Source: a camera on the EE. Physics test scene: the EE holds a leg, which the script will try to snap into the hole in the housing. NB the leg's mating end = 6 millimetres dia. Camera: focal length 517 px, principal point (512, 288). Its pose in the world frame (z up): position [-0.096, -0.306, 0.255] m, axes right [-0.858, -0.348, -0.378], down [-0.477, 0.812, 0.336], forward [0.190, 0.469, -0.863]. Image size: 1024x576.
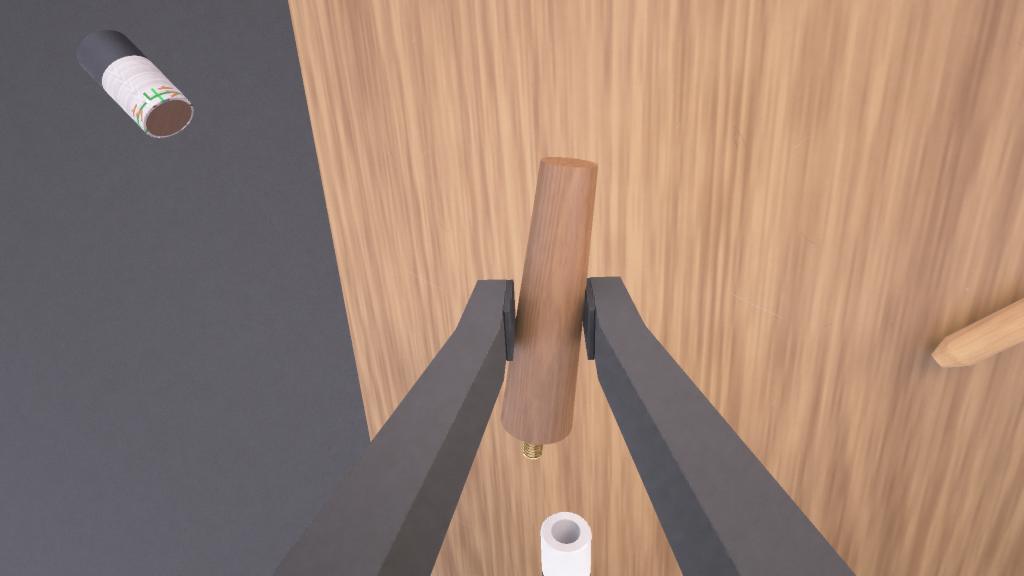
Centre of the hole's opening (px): (565, 531)
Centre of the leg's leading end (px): (532, 453)
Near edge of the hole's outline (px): (566, 543)
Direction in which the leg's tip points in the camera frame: [-0.09, 0.92, 0.39]
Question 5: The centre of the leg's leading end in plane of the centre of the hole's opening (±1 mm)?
Yes
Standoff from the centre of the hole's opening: 1 mm
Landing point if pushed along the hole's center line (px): (532, 454)
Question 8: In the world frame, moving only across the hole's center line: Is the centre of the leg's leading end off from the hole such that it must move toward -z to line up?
No
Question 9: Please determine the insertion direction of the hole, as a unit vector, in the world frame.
[-0.40, 0.91, -0.07]
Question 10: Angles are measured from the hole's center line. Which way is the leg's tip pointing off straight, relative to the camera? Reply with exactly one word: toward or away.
toward
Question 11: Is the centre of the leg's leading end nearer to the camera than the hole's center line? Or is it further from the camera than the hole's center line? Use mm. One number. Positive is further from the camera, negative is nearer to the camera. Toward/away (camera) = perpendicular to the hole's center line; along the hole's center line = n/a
27
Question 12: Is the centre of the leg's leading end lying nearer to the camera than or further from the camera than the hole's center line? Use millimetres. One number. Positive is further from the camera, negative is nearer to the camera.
27
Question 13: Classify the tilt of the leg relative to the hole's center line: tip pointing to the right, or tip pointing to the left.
Left
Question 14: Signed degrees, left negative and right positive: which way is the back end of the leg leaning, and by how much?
+8°
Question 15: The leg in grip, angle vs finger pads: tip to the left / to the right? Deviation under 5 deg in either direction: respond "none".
Left
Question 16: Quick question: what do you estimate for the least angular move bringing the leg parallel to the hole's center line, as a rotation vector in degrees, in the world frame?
[-4, -1, 7]
